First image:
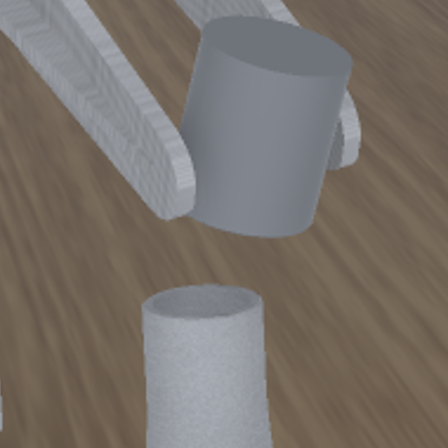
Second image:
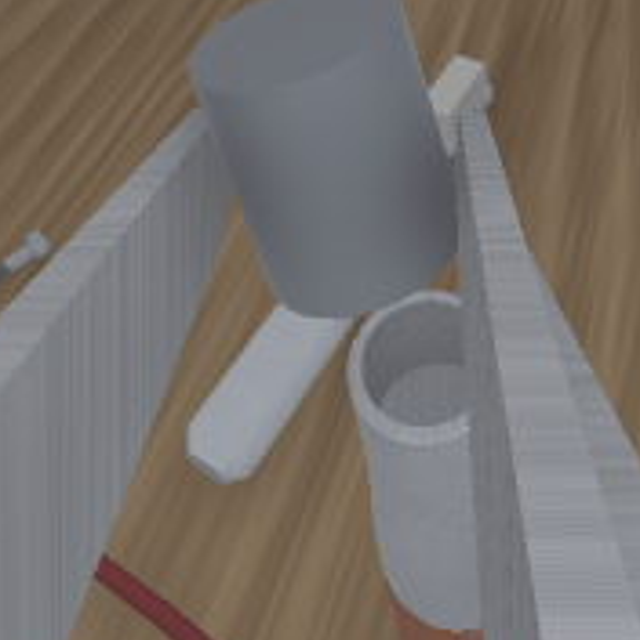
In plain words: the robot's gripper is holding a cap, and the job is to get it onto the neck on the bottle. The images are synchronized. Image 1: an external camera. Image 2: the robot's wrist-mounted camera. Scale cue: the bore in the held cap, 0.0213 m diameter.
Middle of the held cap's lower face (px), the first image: (239, 205)
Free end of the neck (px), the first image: (202, 301)
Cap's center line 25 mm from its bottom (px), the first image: (272, 72)
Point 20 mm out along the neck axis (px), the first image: (196, 190)
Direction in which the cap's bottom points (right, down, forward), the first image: [-0.30, 0.89, 0.34]
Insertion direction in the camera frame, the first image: [-0.02, 0.96, 0.27]
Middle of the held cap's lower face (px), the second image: (366, 241)
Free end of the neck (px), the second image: (425, 360)
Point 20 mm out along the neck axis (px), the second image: (408, 260)
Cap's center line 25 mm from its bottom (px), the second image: (306, 66)
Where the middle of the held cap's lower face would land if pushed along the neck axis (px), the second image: (384, 327)
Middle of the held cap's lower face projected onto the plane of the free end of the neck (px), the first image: (244, 302)

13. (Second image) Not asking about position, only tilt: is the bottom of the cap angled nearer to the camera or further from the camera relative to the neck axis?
Nearer

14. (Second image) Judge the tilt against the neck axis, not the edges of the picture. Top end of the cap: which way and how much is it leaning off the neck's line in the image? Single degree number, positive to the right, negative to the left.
-6.3°

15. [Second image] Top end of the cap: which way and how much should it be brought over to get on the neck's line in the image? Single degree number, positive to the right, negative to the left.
6.3°

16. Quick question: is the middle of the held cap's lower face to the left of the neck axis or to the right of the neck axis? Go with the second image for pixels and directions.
Left

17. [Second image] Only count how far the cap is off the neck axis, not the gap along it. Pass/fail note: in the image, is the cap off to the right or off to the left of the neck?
Off to the left

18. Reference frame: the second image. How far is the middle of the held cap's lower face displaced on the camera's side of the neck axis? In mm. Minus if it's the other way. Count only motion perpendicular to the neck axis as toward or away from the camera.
-5.8

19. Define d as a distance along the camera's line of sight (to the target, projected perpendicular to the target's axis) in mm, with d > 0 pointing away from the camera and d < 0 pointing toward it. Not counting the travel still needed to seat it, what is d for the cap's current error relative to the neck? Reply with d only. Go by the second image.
5.8
